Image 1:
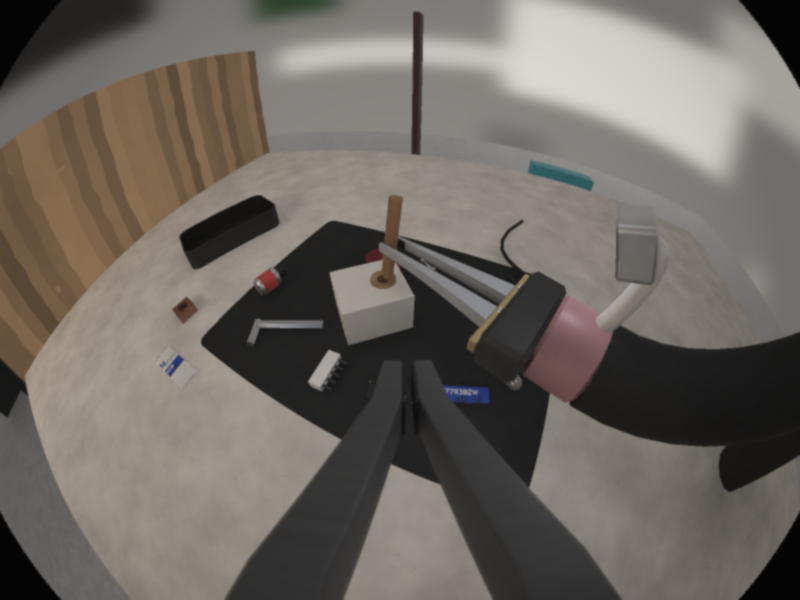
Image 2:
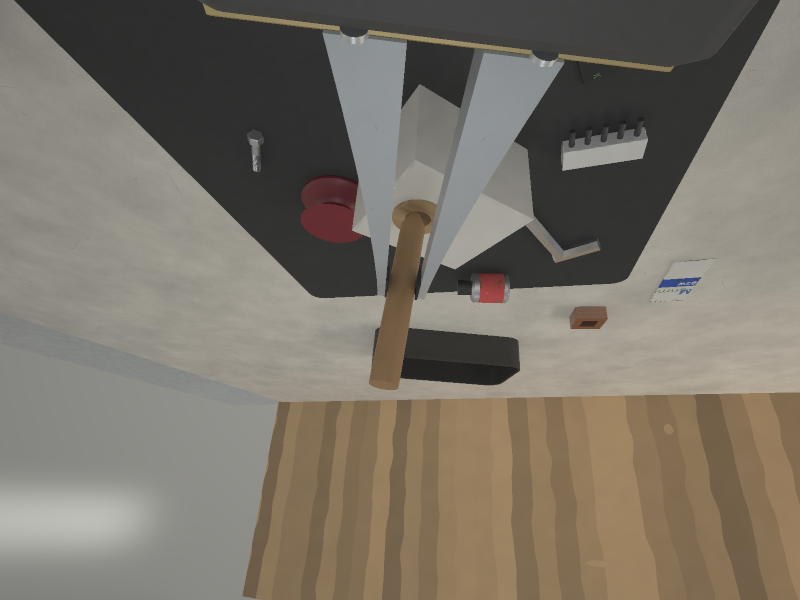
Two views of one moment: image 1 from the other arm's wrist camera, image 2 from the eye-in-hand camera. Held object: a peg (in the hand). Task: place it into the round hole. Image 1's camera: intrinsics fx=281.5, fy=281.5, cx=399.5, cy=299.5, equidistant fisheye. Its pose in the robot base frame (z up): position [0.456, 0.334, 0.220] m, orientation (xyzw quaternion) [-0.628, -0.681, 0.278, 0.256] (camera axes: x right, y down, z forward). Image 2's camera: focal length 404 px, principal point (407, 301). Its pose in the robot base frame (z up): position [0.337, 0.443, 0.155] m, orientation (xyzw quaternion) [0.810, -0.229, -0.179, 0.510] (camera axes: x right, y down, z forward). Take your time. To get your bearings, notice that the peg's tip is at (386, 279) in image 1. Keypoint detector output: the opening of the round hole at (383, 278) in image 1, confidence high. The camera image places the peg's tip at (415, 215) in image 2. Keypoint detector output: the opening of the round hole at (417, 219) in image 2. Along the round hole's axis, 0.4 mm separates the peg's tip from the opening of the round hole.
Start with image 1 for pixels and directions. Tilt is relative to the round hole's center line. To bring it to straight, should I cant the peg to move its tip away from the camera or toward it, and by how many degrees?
Tip away from the camera, 2°
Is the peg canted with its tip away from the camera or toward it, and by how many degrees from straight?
Tip toward the camera, 2°
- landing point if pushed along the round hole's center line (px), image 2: (415, 214)
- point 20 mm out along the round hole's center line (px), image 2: (416, 252)
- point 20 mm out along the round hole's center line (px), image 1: (382, 263)
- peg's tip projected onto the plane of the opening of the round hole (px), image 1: (386, 279)
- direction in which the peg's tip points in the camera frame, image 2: [0.15, -0.87, 0.47]
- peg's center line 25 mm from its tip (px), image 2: (407, 255)
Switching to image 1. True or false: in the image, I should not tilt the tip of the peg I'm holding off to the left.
True
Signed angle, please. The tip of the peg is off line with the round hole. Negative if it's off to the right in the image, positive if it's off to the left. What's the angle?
7°
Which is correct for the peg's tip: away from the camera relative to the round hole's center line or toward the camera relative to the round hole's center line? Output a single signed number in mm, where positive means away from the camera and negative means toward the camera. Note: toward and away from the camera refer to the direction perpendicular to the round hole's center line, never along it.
-1.7
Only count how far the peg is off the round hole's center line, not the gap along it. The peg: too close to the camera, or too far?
Too close
